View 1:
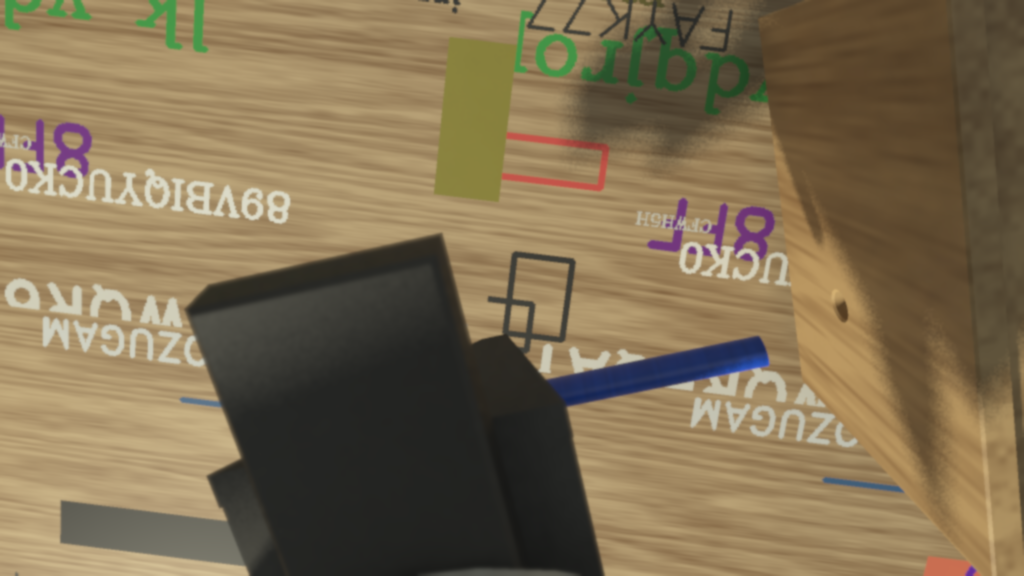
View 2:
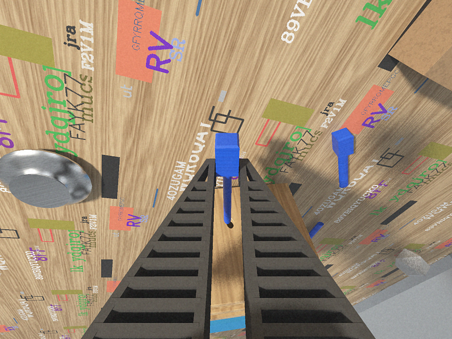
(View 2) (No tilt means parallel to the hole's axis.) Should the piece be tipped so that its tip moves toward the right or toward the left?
Its tip should move toward the left.
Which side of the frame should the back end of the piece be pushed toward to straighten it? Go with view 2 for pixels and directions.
Right
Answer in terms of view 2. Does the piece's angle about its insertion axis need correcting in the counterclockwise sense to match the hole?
Yes.
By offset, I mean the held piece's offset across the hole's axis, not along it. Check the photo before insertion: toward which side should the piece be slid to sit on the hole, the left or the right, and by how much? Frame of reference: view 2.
The right, 2 mm
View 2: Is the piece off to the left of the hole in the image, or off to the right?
It's off to the left.
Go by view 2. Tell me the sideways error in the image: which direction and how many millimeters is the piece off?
Left, 2 mm
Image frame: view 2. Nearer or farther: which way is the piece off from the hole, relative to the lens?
Nearer
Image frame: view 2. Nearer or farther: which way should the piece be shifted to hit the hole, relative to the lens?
Farther
